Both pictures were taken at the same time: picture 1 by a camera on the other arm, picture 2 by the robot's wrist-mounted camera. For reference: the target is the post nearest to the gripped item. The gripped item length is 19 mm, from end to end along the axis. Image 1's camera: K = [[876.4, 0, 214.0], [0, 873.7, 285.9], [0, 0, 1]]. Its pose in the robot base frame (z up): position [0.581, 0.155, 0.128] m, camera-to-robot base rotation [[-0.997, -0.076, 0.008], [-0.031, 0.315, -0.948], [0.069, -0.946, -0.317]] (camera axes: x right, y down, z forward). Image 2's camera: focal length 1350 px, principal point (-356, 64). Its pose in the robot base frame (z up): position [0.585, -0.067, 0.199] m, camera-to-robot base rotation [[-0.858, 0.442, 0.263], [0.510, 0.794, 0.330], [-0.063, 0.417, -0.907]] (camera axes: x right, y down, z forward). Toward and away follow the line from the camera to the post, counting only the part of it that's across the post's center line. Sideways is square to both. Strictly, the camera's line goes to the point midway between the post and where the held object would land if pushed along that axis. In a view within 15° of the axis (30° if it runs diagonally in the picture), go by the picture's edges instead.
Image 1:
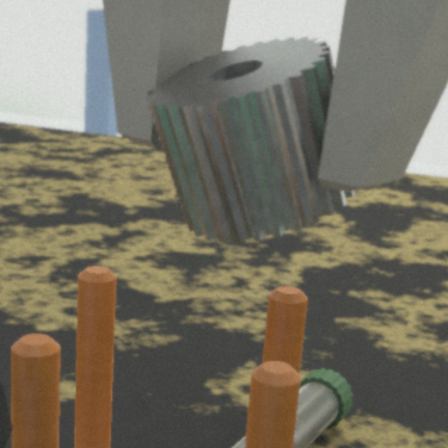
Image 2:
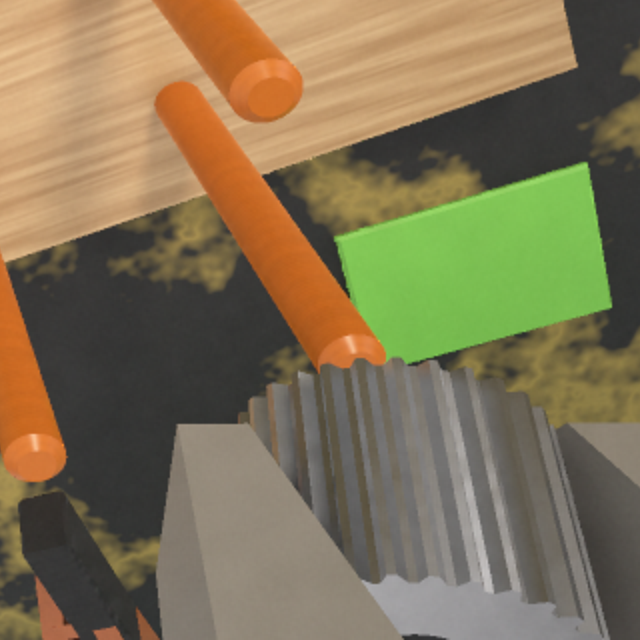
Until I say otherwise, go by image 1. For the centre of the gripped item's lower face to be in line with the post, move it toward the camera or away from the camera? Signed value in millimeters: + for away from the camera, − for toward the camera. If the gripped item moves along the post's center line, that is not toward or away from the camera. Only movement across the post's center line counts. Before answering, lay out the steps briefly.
Image 1: leading end at (270, 199), post at (277, 367)
Image 2: leading end at (388, 442), post at (356, 369)
Let g be the gap along the axis, d the offset away from image 1's camera, and s the offset to the right in image 1
s ≈ -3.1 mm
In image 1 it looks 23.6 mm out along the axis: 0.92 g + 0.4 d + 0.01 s = 23.6
In image 2 it looks 6.4 mm out along the axis: 0.68 g - 0.72 d + 0.13 s = 6.4
Solving: g = 21.1 mm, d = 10.5 mm
So: -10.5
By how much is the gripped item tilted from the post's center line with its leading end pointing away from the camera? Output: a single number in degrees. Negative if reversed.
12
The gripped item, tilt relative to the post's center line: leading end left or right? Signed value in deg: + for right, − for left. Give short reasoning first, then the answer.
Leading end at (270, 199)
10 mm back along its center line: (253, 134)
If it were straight, that would be at (277, 129)
The difference has a component of 22.8 px left
At about 7.26 px/mm, that's 22.8 / 7.26 = 3.1 mm
Its tail end leans asin(3.1 / 10) = 18° that way, so its leading end points right
So: 18
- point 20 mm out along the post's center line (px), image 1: (291, 227)
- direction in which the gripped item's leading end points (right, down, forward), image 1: [0.27, 0.84, 0.47]
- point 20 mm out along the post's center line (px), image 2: (448, 505)
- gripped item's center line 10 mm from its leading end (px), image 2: (405, 547)
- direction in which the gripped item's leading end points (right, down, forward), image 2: [0.24, -0.68, 0.69]
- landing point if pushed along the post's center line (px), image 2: (298, 303)
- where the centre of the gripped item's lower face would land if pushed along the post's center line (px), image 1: (258, 337)
